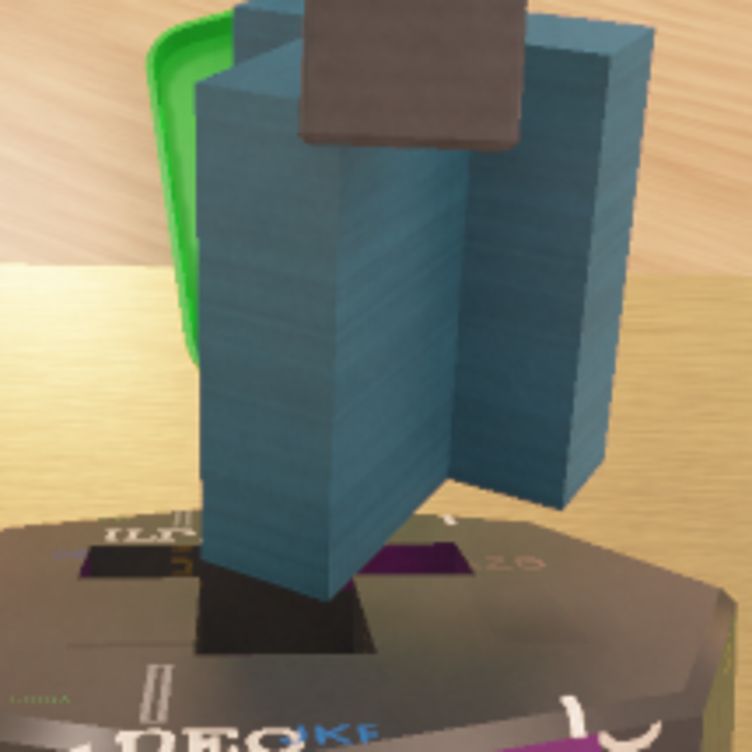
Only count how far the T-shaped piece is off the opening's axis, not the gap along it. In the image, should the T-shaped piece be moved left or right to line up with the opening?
Left

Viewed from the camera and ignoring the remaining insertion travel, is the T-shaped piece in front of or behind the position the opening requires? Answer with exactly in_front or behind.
behind

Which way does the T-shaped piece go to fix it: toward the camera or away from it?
Toward the camera, 8.5 mm.

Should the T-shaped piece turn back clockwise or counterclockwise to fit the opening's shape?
counterclockwise

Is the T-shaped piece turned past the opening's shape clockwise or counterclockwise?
clockwise

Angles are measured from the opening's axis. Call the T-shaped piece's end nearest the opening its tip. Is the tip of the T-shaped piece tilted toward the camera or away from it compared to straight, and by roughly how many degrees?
Away from the camera, 19°

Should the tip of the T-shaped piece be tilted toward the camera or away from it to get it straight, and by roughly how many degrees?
Toward the camera, 19°
